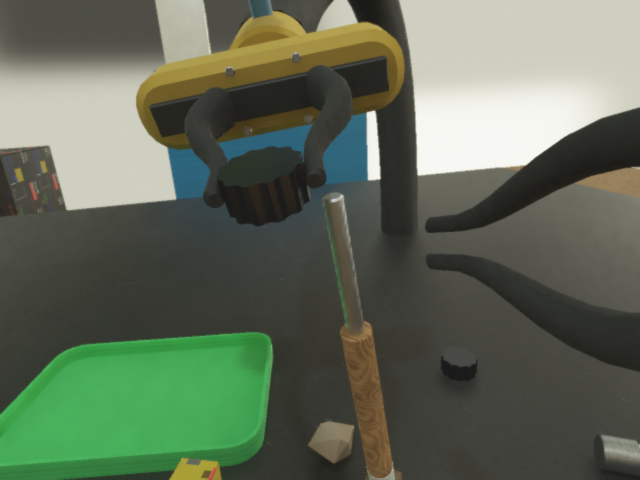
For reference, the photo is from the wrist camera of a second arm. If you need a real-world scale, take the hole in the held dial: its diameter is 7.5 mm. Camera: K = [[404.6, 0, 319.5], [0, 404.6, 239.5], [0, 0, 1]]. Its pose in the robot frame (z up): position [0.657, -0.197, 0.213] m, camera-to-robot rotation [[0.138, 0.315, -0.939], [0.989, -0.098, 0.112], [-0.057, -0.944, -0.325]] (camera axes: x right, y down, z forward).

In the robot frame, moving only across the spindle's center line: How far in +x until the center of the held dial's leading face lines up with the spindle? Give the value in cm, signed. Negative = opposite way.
0.00

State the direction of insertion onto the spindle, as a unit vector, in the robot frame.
[-0.14, 0.14, -0.98]

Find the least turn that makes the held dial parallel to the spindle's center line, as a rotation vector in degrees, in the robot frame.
[-1, -7, -1]

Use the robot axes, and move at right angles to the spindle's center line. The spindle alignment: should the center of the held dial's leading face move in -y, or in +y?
+y

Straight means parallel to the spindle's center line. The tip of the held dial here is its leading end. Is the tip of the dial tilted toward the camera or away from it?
away

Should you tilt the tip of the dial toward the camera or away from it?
toward
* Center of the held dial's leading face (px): (270, 202)
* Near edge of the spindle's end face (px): (333, 199)
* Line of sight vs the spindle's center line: 68°
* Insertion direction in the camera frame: [0.18, 0.87, 0.47]
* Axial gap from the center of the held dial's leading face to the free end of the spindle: 0.28 cm
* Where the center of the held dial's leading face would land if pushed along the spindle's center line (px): (272, 210)
